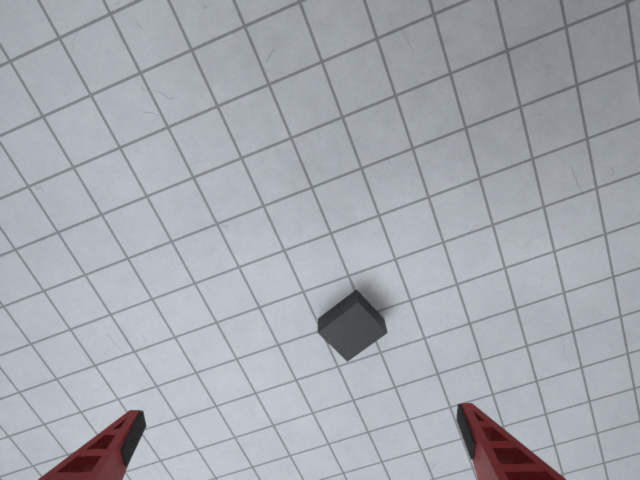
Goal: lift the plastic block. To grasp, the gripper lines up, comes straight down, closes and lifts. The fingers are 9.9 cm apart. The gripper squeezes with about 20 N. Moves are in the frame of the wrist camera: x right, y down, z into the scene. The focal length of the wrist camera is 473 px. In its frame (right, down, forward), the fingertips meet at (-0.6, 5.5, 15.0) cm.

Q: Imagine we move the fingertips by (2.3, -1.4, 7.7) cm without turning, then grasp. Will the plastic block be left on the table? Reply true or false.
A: false

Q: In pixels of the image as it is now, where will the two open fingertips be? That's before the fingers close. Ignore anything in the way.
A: (251, 327) and (457, 322)
